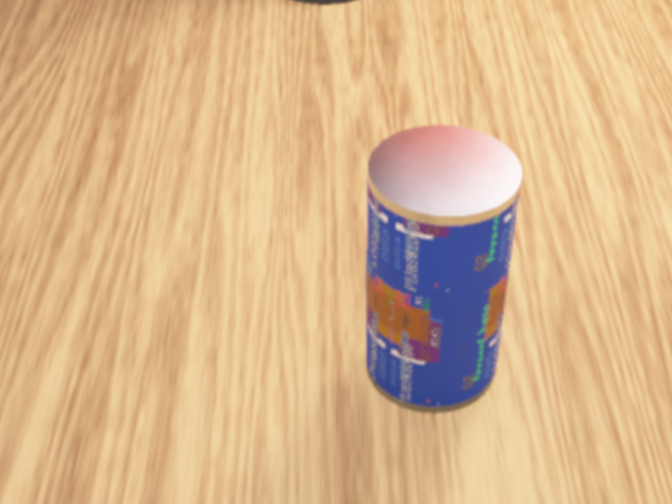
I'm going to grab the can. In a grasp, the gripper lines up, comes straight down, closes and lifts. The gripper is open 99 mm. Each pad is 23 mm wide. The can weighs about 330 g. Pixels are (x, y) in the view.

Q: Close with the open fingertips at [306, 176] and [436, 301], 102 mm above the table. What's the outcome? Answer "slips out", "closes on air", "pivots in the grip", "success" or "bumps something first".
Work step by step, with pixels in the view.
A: Way in: clear.
The fingers overlap it by 20 mm from their tips.
They meet a corner or a slope.
That's too steep for friction to hold.
Answer: slips out
